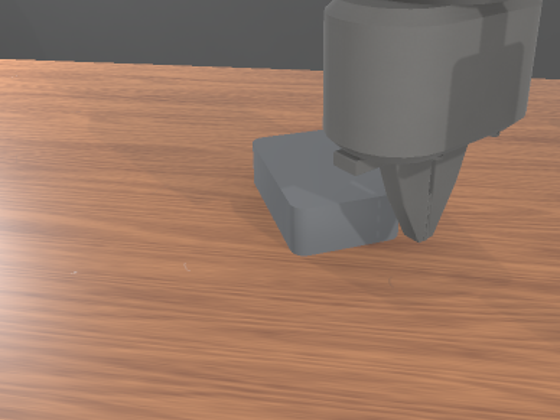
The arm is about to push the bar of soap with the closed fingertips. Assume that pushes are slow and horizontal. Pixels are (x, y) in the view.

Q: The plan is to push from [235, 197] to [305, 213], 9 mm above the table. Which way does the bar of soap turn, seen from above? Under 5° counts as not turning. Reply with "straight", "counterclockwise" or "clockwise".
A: counterclockwise
